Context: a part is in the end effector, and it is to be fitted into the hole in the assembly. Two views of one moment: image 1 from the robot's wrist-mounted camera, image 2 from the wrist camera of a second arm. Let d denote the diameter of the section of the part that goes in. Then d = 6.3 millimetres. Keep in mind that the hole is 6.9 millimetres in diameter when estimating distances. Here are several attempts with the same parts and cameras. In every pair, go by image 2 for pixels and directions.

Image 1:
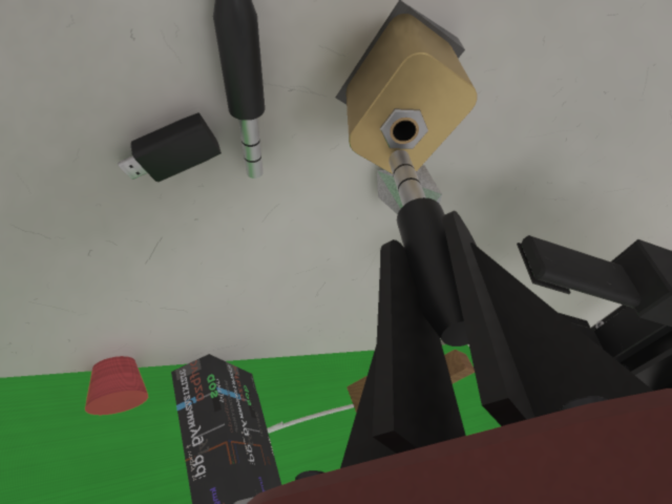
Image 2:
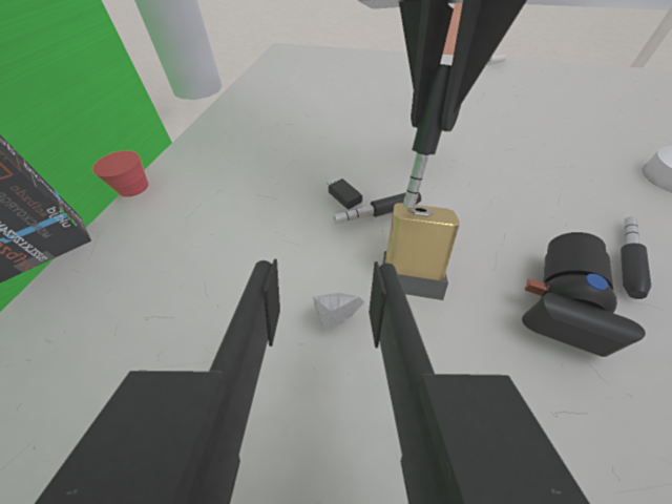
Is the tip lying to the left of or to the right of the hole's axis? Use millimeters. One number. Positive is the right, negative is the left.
-6.9
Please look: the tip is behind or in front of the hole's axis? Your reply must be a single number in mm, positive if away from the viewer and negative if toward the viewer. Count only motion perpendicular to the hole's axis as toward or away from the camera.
-4.1
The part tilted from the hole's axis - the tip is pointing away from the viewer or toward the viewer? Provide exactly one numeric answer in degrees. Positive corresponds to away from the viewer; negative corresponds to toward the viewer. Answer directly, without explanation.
1.3
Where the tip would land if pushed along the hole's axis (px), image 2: (407, 210)
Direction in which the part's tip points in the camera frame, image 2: [-0.13, 0.85, 0.52]

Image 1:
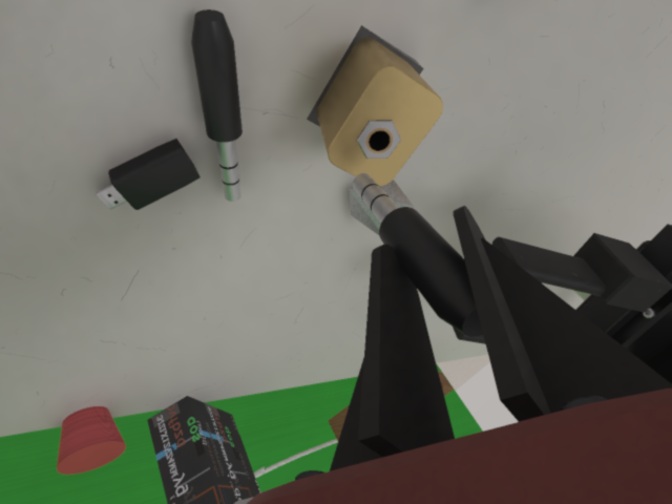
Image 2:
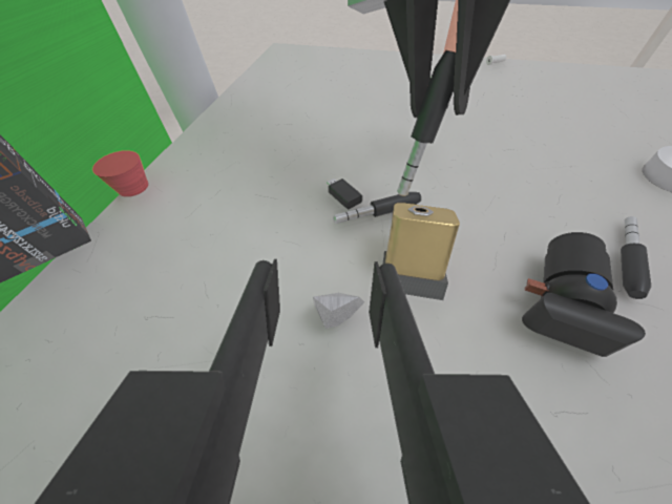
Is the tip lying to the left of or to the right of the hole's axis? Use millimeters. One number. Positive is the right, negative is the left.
-11.8
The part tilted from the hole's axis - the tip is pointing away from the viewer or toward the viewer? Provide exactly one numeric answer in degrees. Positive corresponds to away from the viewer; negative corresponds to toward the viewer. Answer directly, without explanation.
4.0
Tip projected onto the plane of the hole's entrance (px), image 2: (399, 206)
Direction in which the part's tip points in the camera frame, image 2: [-0.21, 0.80, 0.57]

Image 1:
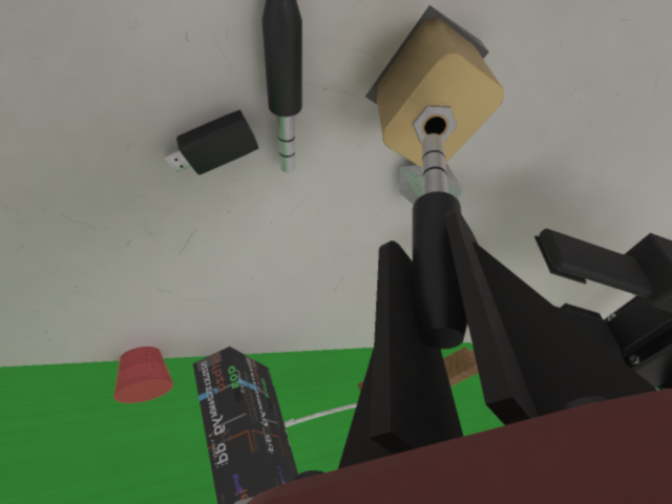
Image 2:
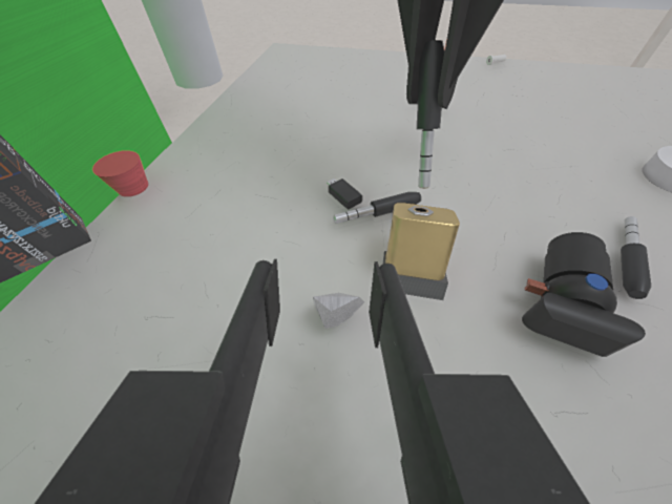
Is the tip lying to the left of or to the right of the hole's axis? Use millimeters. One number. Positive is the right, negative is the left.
-0.8
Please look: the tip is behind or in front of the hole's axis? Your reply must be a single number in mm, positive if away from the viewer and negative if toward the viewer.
3.0
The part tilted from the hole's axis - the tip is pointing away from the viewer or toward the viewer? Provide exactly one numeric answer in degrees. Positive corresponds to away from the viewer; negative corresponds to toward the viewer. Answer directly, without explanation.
-2.5
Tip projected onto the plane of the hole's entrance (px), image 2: (419, 207)
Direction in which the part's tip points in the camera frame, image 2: [0.05, 0.91, 0.41]
